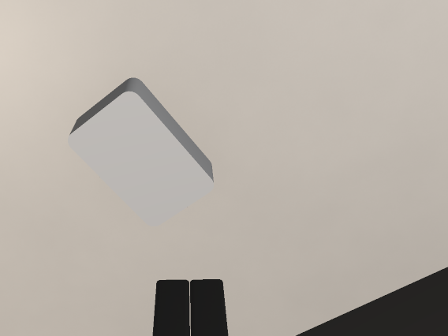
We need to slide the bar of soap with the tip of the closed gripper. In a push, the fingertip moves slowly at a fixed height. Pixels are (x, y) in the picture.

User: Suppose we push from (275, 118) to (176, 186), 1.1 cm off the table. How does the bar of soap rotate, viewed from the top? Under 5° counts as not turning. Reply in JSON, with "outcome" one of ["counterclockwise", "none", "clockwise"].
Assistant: {"outcome": "clockwise"}
